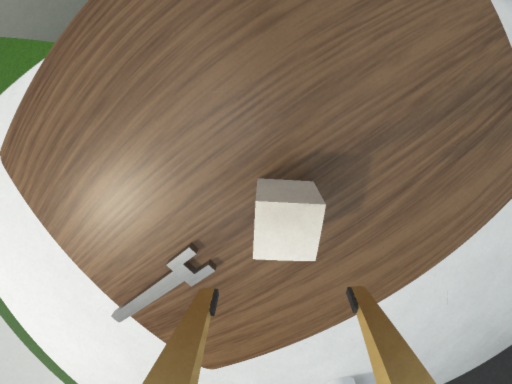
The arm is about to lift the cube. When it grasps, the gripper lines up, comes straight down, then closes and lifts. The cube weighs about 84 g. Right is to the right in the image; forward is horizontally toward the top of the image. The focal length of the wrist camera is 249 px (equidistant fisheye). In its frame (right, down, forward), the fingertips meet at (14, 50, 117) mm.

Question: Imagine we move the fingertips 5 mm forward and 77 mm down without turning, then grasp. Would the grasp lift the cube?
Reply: Yes
